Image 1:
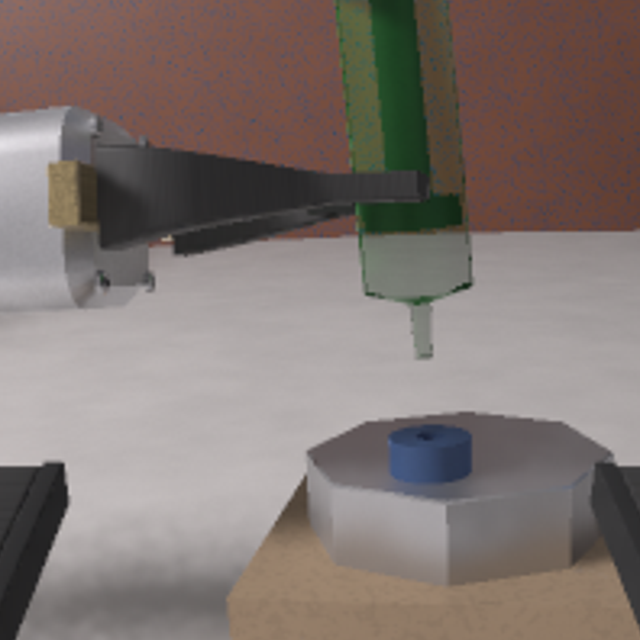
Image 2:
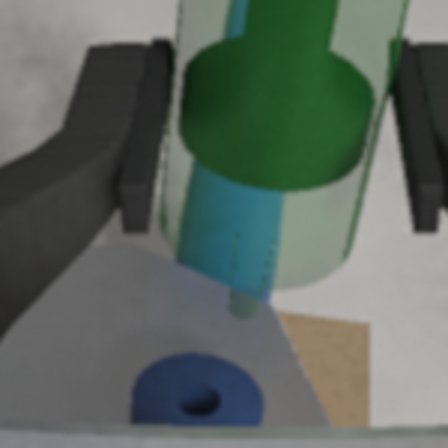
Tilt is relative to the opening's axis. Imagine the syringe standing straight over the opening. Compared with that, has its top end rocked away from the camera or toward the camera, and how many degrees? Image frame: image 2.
Toward the camera, 3 degrees.

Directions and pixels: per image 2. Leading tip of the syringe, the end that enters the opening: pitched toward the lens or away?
Away

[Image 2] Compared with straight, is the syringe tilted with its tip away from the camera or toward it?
It's tilted with its tip away from the camera.

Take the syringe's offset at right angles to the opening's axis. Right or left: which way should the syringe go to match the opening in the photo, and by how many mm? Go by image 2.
Left, 4 mm

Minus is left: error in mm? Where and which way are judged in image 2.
4 mm
